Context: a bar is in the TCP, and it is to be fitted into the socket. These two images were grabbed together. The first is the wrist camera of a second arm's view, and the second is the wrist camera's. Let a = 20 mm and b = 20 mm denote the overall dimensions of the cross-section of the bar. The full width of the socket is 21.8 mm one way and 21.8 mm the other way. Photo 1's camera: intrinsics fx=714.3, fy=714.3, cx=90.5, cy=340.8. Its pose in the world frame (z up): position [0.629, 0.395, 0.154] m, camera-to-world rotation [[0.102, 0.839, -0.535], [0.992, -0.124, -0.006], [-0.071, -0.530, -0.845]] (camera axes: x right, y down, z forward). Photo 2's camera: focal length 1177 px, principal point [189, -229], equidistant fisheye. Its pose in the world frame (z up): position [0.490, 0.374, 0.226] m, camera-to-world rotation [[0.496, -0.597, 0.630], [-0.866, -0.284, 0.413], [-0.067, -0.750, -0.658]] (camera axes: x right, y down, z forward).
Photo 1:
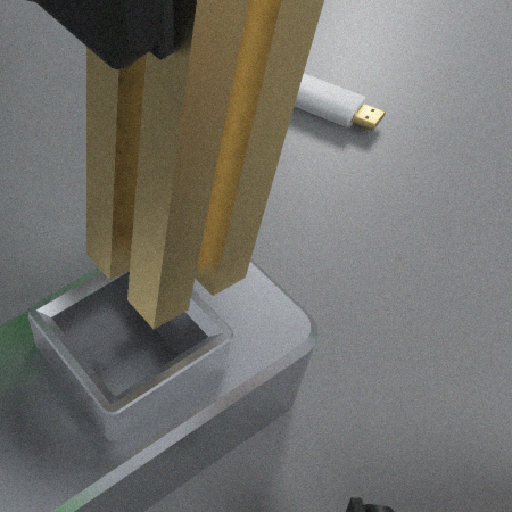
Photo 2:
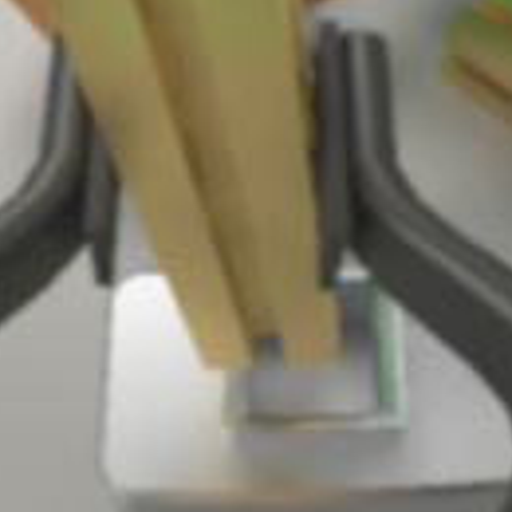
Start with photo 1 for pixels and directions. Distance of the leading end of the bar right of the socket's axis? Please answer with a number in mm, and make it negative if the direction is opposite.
6.8
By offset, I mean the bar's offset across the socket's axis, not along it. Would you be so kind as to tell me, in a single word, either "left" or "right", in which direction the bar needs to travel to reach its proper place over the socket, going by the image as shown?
left
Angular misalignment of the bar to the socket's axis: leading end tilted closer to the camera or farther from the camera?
closer
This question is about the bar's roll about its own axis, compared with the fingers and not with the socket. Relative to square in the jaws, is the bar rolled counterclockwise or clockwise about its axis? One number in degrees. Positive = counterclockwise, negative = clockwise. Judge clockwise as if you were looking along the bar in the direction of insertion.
0
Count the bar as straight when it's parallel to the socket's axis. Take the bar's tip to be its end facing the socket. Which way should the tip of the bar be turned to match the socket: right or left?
Right
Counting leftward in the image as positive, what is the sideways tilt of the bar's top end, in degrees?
-4°
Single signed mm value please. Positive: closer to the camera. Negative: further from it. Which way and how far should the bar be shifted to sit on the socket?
2.6
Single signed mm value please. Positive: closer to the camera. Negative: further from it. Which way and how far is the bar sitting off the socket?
-2.6
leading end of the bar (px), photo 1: [164, 265]
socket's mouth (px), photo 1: [128, 321]
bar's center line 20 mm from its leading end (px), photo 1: [176, 179]
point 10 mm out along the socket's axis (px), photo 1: [126, 290]
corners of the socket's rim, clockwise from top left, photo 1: [50, 311], [140, 258], [209, 331], [114, 391]
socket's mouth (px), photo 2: [315, 348]
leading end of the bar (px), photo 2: [271, 307]
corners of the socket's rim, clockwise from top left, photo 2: [248, 290], [379, 286], [386, 407], [247, 412]
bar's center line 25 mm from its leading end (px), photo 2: [252, 238]
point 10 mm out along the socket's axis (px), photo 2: [317, 326]
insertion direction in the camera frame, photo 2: [0.07, 0.75, 0.66]
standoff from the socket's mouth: 13.7 mm
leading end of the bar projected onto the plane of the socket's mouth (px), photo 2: [271, 339]
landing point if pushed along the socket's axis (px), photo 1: [163, 309]
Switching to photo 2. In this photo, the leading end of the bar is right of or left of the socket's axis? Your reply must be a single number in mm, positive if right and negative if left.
-7.1
